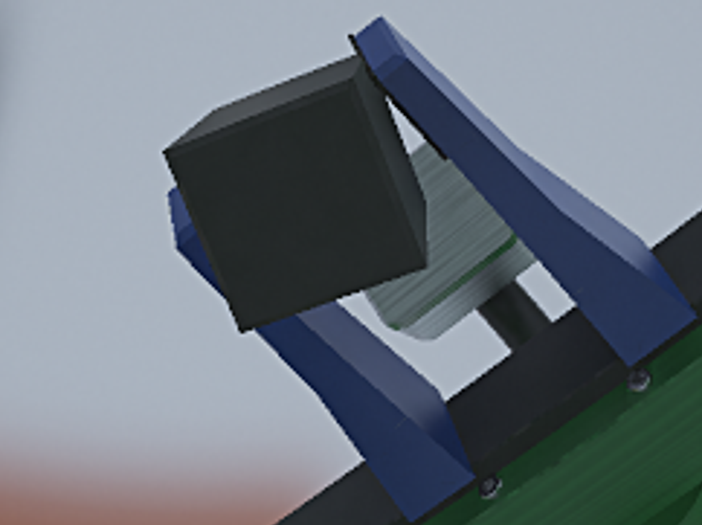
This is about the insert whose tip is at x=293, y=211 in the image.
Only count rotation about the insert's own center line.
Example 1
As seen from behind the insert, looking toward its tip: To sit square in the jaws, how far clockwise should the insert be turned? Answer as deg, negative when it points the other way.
18

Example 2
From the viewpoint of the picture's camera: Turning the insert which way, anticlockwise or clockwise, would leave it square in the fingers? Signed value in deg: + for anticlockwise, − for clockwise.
18

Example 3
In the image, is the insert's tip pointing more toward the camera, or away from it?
toward

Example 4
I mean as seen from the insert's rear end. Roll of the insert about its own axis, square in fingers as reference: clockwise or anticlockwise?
anticlockwise
